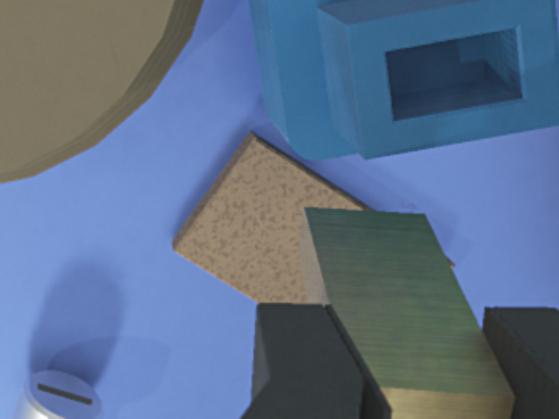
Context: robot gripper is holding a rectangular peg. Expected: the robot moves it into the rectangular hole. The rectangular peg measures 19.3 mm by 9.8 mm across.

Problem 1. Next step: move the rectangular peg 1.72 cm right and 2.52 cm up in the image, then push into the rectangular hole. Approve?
Not yet. Swing the rectangular peg's tail end 6 deg right and 11 deg up in the image, pivoting on its tip. Turn it 12 deg counterclockwise, as seen from its tail end. Then make that move, and guide it straight in.
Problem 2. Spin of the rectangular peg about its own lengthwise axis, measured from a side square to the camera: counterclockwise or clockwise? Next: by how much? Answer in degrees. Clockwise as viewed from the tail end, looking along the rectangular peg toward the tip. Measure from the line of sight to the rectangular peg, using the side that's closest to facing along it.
clockwise, 23 deg
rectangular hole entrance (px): (455, 75)
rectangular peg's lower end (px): (360, 235)
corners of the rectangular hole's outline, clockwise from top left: (386, 52), (517, 28), (524, 99), (394, 122)
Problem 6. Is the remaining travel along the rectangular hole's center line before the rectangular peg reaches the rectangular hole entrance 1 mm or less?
no
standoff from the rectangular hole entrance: 0.83 cm
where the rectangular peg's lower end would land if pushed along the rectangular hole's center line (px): (345, 215)
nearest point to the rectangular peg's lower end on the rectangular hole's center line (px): (477, 88)
